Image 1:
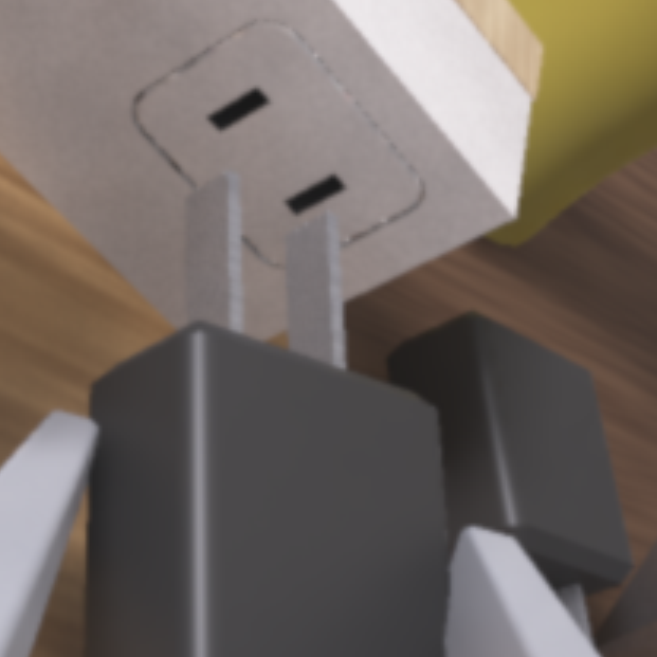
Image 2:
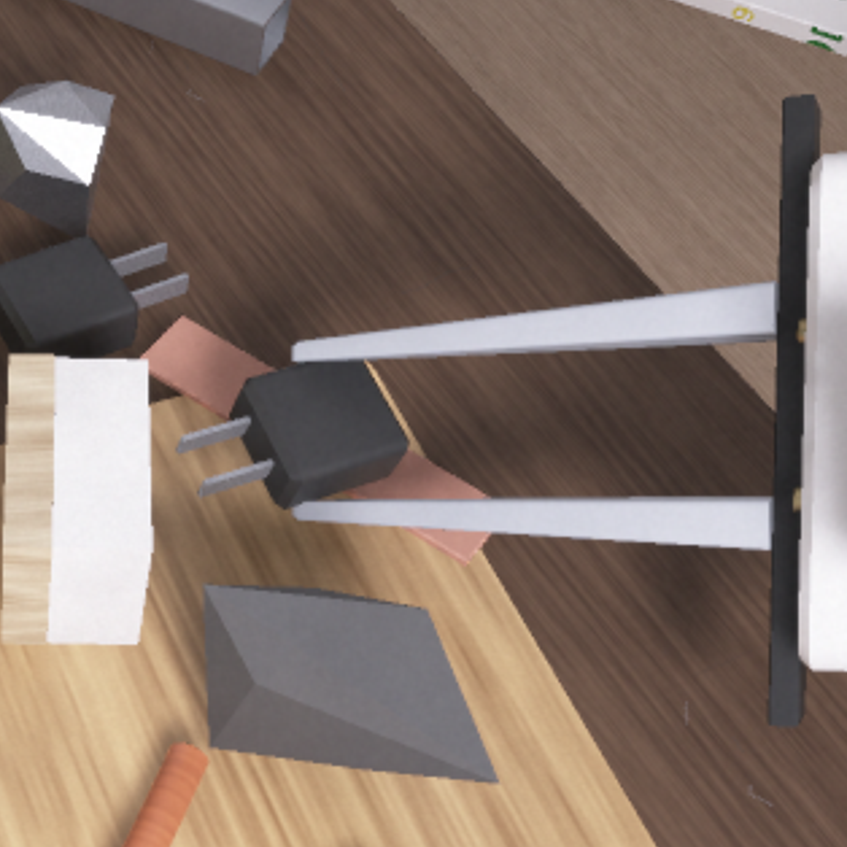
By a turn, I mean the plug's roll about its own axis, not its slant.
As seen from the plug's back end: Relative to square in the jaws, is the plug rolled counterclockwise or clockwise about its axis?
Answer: clockwise
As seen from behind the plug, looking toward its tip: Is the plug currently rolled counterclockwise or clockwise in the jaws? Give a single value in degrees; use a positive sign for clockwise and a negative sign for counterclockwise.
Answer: +31
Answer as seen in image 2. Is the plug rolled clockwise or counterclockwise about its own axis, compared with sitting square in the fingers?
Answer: counterclockwise
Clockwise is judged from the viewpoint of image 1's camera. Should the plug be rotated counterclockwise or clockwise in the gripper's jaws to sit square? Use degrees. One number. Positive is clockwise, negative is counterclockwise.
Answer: -31
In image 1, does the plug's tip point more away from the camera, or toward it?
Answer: away
